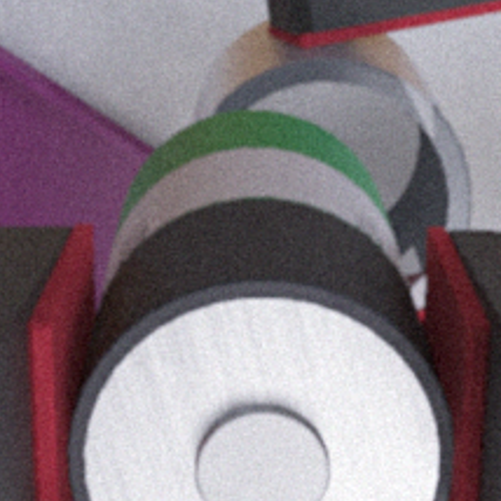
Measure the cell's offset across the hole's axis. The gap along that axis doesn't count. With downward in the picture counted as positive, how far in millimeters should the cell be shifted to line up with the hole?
+1.4 mm
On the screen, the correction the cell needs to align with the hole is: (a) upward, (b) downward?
(b) downward
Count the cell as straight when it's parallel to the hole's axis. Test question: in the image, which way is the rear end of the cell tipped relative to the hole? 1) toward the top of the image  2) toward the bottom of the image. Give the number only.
2
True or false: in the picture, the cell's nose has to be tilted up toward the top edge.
False
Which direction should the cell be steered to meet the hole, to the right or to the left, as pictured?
It should be steered to the right.
